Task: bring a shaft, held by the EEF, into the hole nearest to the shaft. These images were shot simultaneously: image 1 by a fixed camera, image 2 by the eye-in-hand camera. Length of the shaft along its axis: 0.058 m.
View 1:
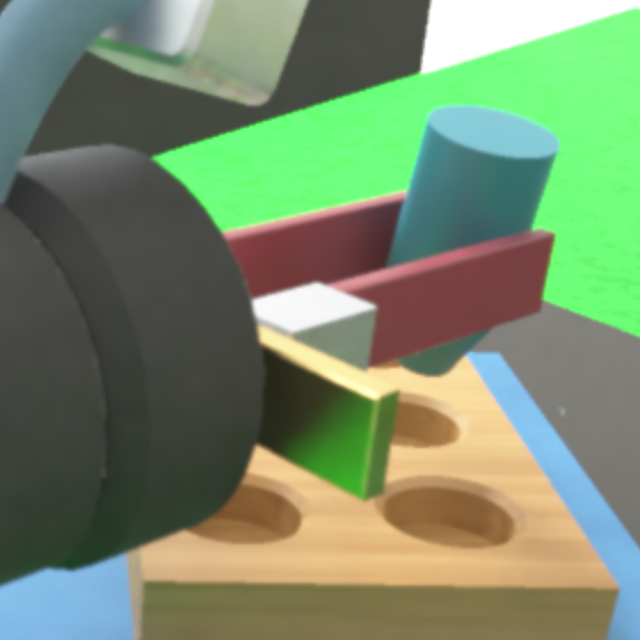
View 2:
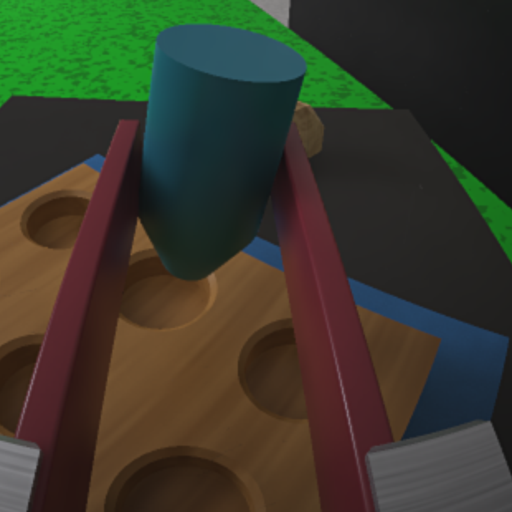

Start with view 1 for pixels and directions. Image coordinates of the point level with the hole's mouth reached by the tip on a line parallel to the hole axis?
(410, 438)

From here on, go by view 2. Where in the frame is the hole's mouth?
(161, 286)

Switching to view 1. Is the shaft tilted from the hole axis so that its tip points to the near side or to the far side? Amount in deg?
Far side, 5.8°

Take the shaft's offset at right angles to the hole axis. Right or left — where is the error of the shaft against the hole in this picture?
Right

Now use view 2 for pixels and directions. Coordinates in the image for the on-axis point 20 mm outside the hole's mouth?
(157, 239)

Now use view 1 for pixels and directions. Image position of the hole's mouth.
(402, 418)

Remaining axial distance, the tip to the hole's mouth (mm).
20 mm

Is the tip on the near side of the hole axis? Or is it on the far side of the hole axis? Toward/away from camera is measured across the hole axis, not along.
Near side

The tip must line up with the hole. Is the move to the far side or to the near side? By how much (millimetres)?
Far side, 12 mm

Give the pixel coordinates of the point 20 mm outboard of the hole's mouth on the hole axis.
(414, 344)

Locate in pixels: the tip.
(422, 362)

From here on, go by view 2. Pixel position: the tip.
(188, 260)

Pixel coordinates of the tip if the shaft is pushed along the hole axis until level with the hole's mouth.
(190, 306)

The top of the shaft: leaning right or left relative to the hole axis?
Right
